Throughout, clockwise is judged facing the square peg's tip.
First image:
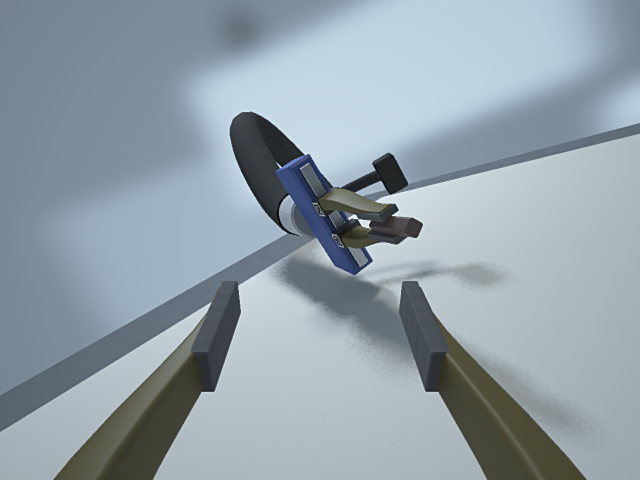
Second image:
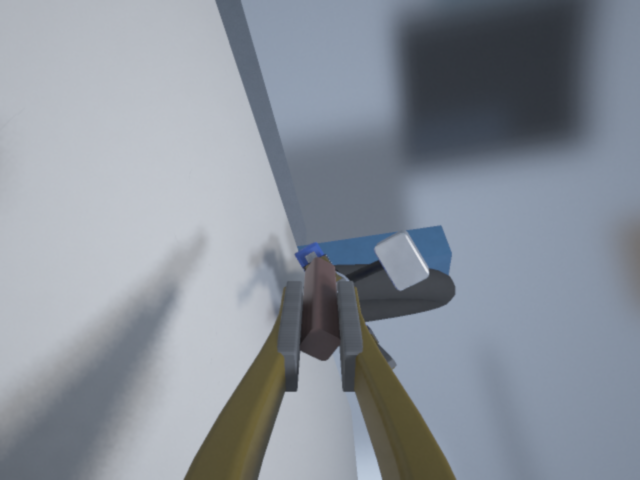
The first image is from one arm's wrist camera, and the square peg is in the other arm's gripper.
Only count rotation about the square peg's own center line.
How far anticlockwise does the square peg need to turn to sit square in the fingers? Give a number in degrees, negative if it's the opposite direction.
-31
